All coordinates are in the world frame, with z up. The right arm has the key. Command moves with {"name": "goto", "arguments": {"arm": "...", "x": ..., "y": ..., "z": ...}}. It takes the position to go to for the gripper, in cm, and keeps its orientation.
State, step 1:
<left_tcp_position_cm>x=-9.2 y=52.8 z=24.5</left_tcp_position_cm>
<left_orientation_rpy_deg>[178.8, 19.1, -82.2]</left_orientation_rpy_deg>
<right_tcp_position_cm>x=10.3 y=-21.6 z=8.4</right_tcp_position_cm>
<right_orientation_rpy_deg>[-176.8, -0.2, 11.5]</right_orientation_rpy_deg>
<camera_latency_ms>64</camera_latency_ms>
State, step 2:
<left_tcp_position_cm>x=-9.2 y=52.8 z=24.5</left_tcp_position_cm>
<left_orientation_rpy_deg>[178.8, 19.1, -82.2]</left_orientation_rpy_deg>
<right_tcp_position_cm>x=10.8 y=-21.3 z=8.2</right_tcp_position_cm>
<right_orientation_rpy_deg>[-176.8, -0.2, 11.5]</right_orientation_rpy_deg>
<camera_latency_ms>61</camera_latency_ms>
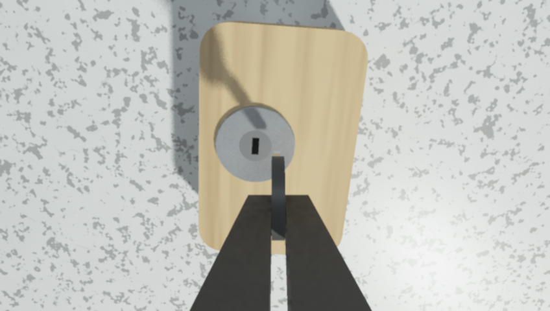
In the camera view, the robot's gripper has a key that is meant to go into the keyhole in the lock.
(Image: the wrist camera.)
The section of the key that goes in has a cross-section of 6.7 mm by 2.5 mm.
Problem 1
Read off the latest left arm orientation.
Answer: [178.8, 19.1, -82.2]
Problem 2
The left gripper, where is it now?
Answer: x=-9.2 y=52.8 z=24.5
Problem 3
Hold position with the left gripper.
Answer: {"name": "goto", "arguments": {"arm": "left", "x": -9.2, "y": 52.8, "z": 24.5}}
